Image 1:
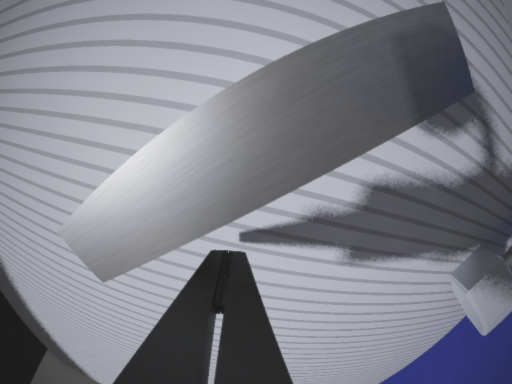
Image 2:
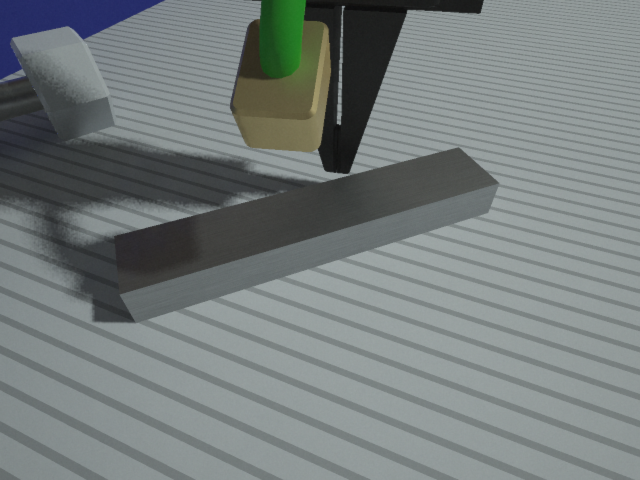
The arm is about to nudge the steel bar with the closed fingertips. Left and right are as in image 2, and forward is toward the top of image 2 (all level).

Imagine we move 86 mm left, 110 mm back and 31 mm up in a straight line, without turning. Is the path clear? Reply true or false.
false
